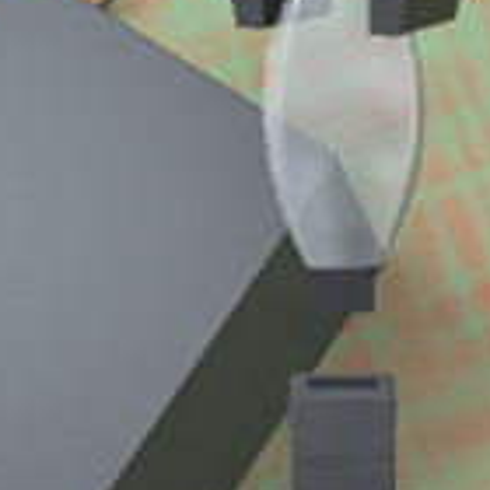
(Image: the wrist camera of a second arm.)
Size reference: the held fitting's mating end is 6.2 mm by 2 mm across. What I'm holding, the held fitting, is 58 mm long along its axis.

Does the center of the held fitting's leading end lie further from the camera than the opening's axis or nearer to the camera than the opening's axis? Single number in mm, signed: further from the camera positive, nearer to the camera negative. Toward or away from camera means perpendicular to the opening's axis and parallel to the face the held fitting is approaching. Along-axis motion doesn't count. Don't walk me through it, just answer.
4

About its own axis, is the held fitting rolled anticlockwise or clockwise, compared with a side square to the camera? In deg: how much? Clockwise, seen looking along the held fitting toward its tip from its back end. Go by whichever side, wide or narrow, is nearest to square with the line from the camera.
anticlockwise, 5 deg

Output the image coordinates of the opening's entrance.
(343, 383)

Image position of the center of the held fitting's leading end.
(343, 310)

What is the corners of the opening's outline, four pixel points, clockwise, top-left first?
(308, 378), (377, 378), (378, 388), (307, 388)

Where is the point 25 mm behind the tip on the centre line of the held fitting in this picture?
(343, 64)

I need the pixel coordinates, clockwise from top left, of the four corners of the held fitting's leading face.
(312, 307), (373, 306), (375, 312), (313, 314)

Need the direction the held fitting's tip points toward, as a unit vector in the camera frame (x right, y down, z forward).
[0.00, 0.99, 0.11]

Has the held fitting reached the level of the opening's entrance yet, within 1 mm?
no

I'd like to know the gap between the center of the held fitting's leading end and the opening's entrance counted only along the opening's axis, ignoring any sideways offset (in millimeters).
6 mm

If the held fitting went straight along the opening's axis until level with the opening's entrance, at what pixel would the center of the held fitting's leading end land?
(343, 367)

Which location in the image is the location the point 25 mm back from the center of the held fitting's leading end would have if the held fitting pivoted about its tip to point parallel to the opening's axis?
(343, 64)

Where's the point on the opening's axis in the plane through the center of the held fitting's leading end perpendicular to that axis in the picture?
(343, 324)
